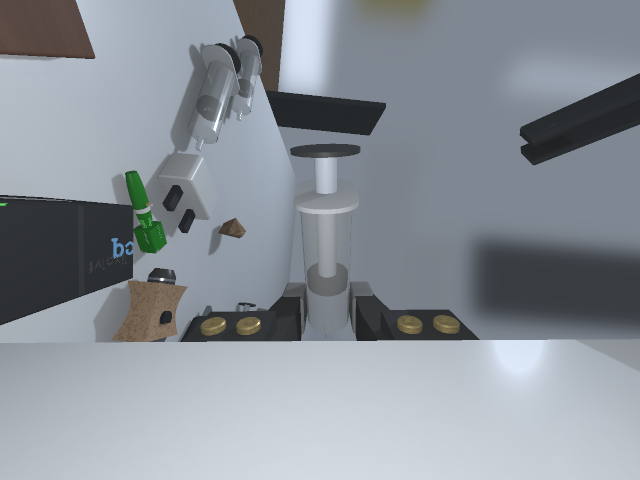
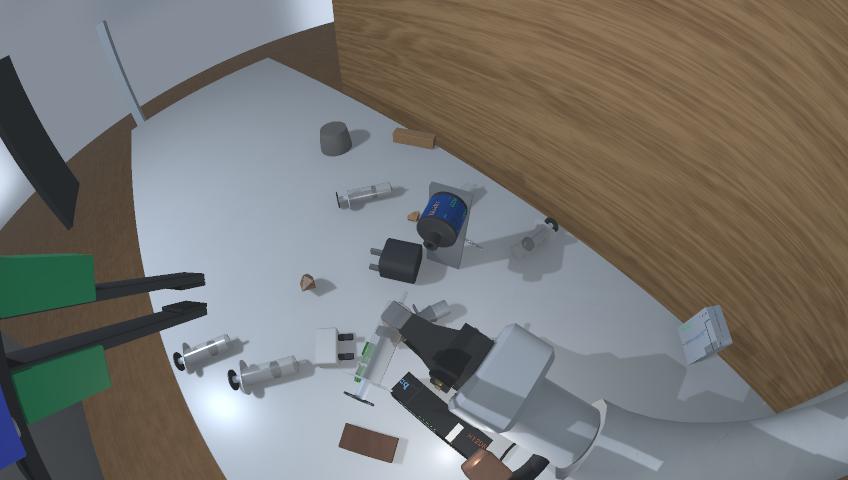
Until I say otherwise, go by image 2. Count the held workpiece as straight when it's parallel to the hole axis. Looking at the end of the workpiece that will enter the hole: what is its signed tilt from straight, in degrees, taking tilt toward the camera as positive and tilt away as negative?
7°
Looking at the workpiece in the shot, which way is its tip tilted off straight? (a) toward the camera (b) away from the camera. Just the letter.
a
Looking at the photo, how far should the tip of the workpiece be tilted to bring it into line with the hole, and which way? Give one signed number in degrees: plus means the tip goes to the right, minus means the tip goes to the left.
2°
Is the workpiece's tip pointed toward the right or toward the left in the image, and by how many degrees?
Toward the left, 2°
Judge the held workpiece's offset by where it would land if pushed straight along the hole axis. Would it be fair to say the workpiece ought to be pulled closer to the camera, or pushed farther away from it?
pushed
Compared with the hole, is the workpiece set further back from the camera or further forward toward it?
Further forward
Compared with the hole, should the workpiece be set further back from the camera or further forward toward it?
Further back
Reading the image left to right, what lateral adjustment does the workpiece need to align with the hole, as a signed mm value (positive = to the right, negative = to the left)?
+1.7 mm
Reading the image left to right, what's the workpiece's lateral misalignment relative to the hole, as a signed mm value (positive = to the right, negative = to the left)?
-1.7 mm
